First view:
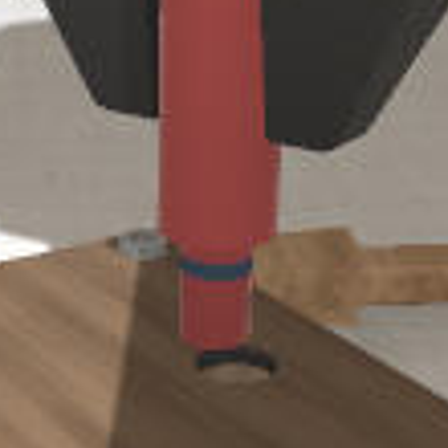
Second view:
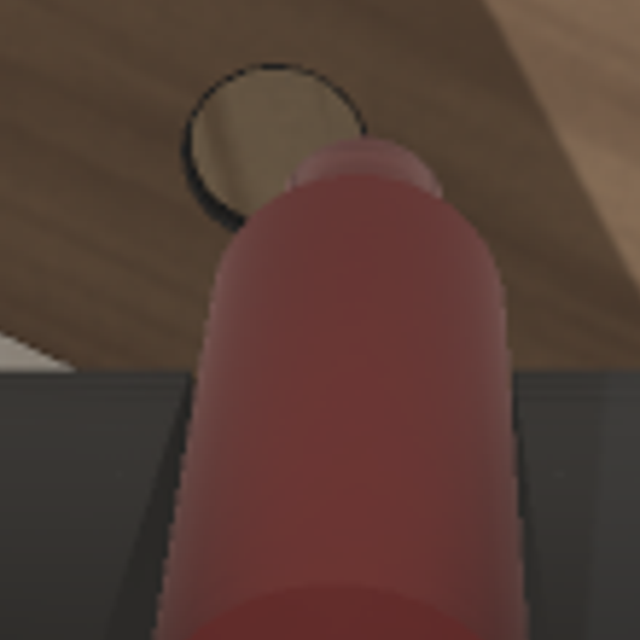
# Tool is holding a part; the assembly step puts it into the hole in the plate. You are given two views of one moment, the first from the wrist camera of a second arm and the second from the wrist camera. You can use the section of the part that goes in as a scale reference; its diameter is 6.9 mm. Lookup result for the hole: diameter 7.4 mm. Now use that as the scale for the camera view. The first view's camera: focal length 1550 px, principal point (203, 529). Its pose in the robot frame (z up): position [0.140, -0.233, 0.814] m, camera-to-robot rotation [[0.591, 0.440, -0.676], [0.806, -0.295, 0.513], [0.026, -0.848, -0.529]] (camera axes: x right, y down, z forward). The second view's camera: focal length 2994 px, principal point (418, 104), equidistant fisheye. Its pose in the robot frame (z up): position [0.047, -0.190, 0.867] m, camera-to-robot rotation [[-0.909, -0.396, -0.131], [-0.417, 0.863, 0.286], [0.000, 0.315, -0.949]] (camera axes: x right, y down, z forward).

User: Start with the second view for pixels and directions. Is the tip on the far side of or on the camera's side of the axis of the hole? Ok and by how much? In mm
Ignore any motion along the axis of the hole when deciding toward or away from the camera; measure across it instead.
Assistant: 1.7 mm to the far side
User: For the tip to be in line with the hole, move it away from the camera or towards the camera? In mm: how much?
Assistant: 1.7 mm towards
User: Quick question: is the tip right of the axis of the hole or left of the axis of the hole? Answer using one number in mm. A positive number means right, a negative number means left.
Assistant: 3.8
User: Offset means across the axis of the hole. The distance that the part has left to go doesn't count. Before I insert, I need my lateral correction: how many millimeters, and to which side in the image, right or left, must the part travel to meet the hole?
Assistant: 3.8 mm, left
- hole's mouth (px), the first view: (236, 364)
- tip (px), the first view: (213, 335)
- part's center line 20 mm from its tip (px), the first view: (220, 132)
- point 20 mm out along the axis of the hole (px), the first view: (244, 160)
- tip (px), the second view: (362, 213)
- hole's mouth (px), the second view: (275, 154)
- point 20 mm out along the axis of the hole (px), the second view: (250, 340)
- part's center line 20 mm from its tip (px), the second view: (353, 410)
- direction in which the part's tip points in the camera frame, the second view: [0.00, -0.31, 0.95]
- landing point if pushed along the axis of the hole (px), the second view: (363, 202)
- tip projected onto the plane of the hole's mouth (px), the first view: (213, 347)
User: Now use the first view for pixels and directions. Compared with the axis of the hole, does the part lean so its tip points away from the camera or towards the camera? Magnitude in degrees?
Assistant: 0 degrees
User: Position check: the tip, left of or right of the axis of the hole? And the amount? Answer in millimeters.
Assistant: 2.3 mm left
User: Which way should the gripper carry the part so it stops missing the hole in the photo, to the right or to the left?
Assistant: It should carry it to the right.
